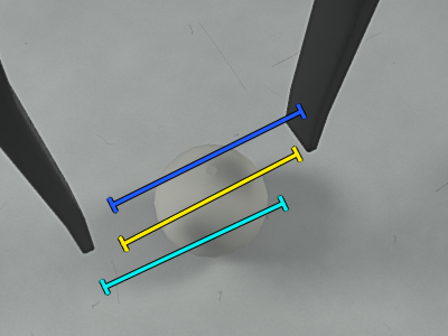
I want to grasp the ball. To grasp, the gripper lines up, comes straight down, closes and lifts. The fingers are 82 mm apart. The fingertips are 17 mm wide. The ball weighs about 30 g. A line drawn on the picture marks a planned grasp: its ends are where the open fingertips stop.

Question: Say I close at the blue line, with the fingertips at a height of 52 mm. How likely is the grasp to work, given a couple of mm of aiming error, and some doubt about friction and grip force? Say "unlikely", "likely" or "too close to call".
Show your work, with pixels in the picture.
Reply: Open fingertips: [112, 205] and [301, 111]
Way in: clear.
Between the pads: nothing. They close 6 mm short of it.
Answer: unlikely
